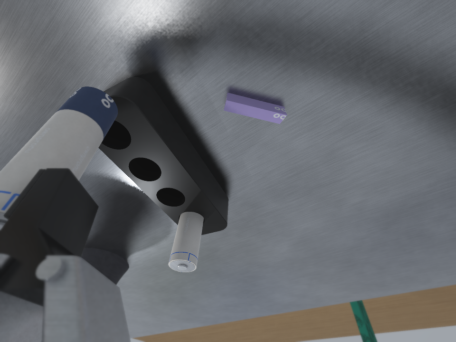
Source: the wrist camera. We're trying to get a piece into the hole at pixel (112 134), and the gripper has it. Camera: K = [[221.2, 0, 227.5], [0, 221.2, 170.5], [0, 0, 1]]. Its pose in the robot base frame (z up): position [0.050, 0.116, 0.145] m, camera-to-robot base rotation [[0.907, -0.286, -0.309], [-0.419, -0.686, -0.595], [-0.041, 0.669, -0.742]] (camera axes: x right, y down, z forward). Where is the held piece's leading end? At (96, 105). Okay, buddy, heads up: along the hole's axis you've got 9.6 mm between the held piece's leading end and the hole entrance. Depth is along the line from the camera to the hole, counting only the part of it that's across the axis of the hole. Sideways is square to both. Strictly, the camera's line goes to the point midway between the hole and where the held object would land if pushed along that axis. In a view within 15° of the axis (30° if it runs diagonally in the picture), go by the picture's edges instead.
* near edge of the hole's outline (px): (122, 124)
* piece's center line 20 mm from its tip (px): (79, 128)
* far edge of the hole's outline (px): (103, 144)
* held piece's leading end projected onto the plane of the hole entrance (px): (105, 97)
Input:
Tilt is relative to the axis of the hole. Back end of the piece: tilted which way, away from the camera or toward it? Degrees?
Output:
Away from the camera, 2°
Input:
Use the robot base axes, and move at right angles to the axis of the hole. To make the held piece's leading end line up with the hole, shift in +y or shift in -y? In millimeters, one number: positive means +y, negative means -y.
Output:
-20.2
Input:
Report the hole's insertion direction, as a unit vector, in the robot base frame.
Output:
[0.00, 0.00, -1.00]
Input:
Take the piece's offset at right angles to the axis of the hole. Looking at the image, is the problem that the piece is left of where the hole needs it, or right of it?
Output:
It's left of it.
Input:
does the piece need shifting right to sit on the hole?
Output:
yes
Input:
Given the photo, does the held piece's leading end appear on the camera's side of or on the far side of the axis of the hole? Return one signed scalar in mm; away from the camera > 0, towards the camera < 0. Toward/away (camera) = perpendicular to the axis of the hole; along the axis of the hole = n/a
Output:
-19.3
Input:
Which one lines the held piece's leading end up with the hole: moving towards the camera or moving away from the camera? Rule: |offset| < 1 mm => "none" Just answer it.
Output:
away
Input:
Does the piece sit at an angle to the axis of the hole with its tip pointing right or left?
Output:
left
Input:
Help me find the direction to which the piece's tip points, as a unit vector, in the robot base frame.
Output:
[0.00, 0.10, -0.99]
